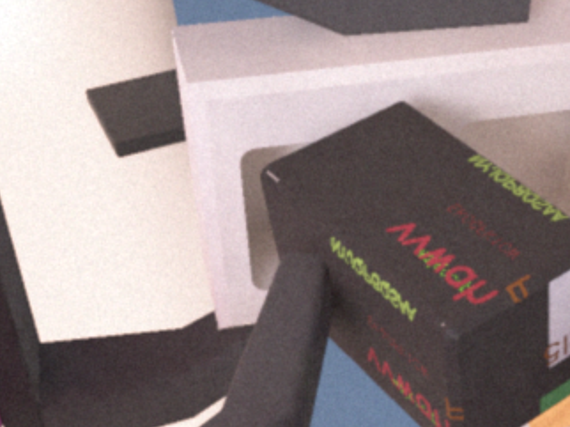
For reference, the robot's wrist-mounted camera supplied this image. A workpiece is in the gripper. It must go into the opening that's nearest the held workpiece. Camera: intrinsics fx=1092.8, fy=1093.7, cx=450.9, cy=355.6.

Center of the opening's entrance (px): [330, 213]
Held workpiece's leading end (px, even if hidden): [343, 199]
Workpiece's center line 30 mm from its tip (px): [488, 321]
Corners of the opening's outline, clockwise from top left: [238, 150], [412, 128], [410, 267], [252, 292]
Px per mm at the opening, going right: 7.3
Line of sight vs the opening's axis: 36 degrees
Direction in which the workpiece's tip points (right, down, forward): [-0.61, -0.54, 0.58]
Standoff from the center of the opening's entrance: 6 mm
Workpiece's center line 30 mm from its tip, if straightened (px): [405, 348]
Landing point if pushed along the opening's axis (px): [331, 173]
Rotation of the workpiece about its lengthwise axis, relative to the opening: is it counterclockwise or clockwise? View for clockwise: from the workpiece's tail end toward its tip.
Counterclockwise
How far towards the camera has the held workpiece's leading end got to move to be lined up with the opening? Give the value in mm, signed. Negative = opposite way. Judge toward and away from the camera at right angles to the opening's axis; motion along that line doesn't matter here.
-6
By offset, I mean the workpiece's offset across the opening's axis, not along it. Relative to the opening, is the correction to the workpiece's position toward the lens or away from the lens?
Away from the lens
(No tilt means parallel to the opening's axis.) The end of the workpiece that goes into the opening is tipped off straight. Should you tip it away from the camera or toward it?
away
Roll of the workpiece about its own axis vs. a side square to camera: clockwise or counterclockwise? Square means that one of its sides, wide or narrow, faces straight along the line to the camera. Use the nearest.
Clockwise
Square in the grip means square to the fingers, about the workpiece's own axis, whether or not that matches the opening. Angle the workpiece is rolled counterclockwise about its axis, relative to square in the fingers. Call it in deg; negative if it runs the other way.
8
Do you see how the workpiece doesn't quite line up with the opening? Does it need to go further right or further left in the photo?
It needs to go further left.
